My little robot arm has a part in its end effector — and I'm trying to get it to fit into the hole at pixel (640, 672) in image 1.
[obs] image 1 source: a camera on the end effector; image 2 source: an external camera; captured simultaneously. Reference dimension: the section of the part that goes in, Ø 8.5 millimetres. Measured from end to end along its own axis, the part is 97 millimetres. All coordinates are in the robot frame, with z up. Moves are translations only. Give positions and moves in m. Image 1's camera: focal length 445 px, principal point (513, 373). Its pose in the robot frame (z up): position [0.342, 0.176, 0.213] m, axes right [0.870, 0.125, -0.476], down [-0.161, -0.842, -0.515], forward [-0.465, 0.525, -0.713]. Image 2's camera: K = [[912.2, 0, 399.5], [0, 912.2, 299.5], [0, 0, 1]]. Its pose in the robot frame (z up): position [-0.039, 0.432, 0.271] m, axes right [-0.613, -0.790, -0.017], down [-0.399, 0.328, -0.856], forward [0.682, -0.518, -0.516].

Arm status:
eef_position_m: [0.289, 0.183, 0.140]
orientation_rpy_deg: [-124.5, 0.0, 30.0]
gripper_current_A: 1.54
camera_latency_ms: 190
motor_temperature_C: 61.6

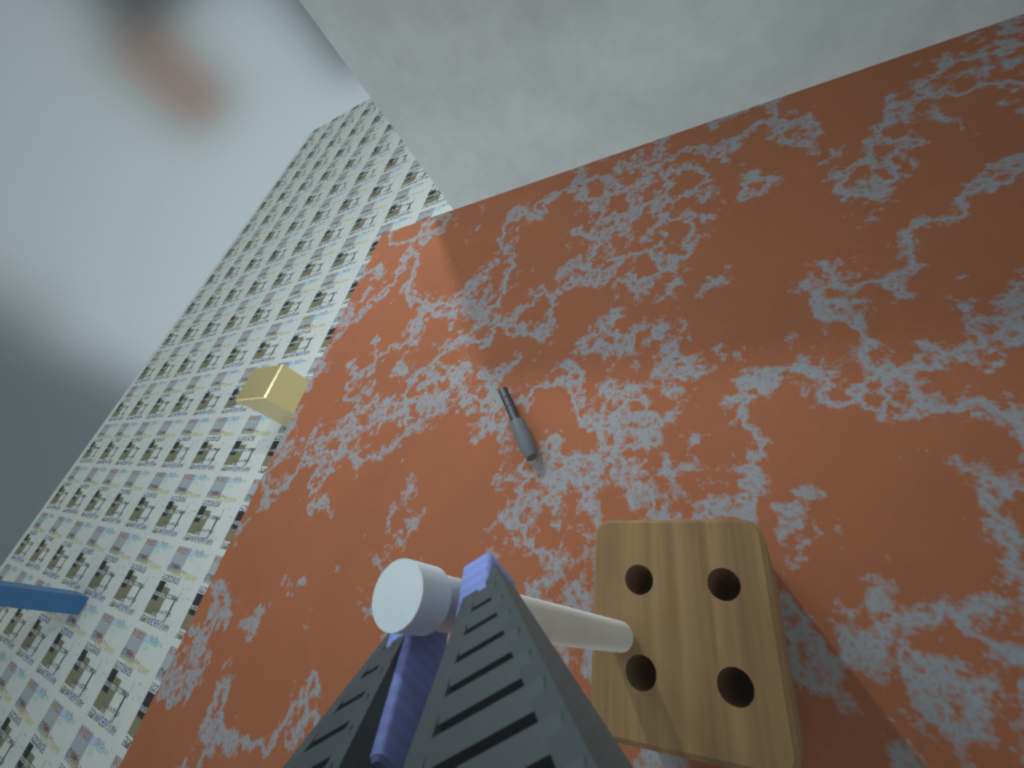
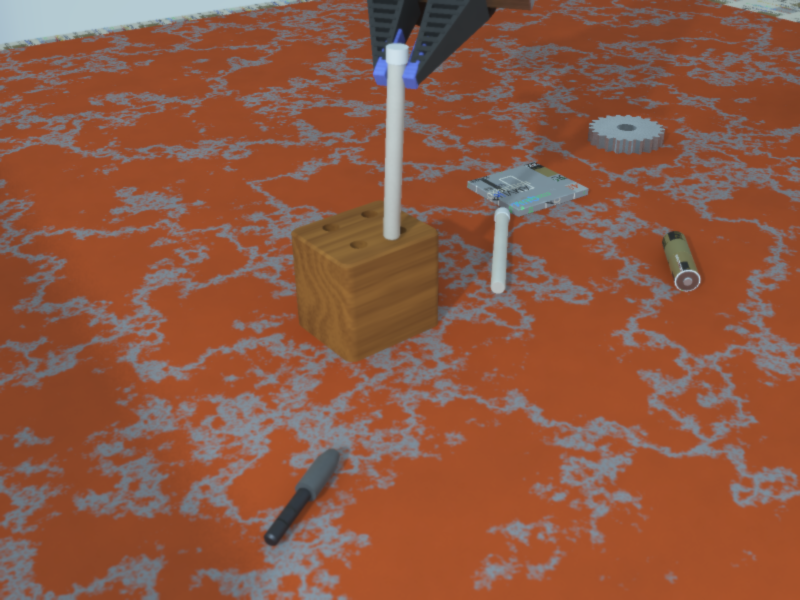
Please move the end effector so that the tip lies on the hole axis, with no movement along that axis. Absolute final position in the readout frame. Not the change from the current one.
[0.295, 0.175, 0.140]
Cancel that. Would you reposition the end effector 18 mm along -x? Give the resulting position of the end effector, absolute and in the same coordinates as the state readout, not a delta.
[0.271, 0.183, 0.140]
